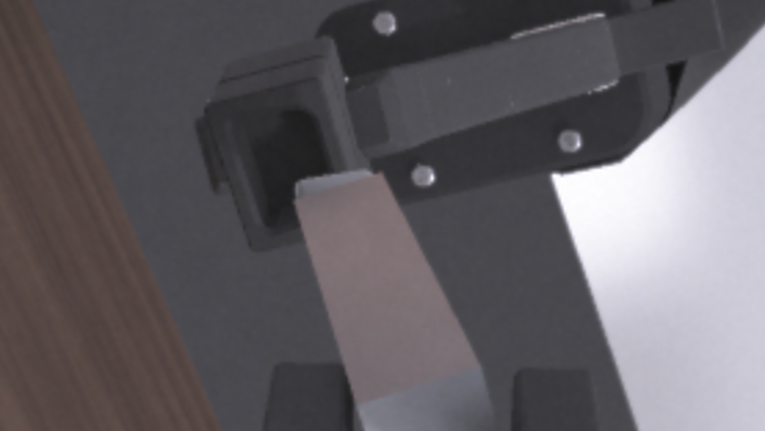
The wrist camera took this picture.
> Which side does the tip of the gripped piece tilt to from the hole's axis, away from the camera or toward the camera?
Away
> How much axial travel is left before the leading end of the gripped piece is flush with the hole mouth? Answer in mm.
13.0 mm
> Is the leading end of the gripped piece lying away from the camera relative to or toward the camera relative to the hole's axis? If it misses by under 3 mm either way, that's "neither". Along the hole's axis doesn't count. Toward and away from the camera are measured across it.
neither
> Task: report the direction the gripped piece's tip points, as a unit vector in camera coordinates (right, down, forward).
[-0.17, -0.40, 0.90]
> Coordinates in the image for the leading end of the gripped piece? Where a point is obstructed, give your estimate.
(347, 225)
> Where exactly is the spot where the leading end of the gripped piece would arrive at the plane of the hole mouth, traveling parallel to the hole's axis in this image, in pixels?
(353, 191)
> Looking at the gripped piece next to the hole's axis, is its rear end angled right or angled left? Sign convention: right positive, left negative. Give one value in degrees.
9.7
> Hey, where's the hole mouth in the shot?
(284, 168)
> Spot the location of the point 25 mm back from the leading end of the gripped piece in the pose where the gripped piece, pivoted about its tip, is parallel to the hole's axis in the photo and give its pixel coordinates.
(334, 304)
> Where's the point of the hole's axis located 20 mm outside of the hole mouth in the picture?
(268, 220)
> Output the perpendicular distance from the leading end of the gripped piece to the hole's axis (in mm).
9.6
